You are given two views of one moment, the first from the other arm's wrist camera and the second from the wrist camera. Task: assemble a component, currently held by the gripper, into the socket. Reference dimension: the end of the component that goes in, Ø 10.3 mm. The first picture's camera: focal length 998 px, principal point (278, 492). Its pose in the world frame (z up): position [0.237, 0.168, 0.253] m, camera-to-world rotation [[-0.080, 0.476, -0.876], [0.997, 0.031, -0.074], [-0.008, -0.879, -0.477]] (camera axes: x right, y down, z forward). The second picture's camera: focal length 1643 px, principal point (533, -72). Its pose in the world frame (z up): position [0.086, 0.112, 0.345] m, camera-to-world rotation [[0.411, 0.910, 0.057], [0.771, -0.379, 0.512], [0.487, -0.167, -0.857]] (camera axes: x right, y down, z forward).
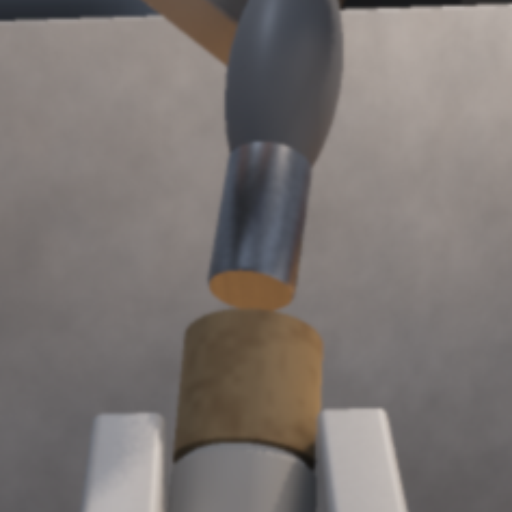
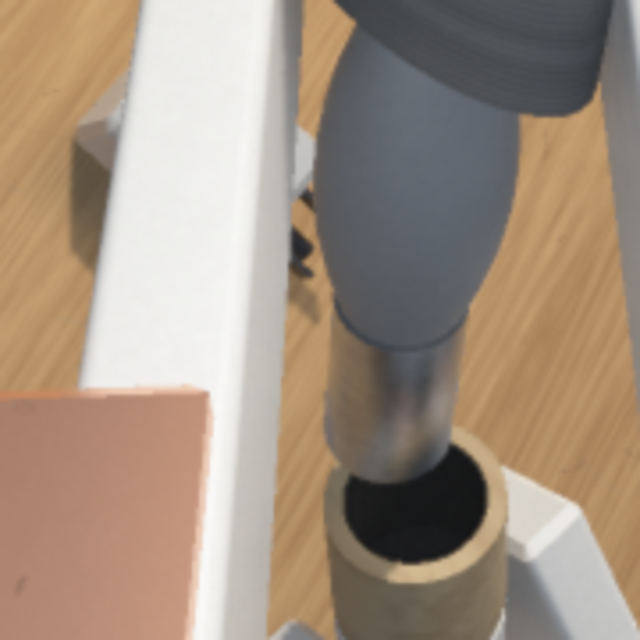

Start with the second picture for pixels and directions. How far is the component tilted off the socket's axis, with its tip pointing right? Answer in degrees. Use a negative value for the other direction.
-6
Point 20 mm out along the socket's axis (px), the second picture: (409, 345)
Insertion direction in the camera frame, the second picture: [-0.02, 0.79, 0.62]
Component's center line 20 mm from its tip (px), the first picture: (273, 143)
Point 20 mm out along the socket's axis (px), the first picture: (264, 191)
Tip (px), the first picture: (250, 291)
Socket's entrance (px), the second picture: (415, 497)
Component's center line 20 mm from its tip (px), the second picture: (405, 265)
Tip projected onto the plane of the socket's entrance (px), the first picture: (246, 352)
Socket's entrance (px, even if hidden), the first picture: (253, 343)

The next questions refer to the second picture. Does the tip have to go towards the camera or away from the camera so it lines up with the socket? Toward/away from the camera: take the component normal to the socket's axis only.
Towards
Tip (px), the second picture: (387, 430)

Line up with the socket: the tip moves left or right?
Right

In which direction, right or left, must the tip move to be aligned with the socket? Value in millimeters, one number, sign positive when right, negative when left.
2
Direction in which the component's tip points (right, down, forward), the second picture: [-0.12, 0.79, 0.60]
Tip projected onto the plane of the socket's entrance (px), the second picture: (390, 486)
